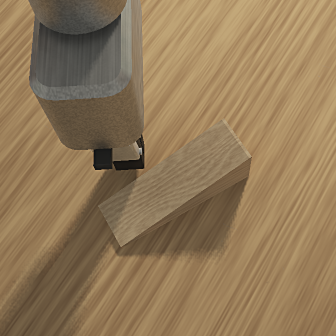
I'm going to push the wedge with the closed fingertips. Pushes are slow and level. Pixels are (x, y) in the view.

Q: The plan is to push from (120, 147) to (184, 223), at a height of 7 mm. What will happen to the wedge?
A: It slides, and turns counterclockwise by about 55° (seen from above).
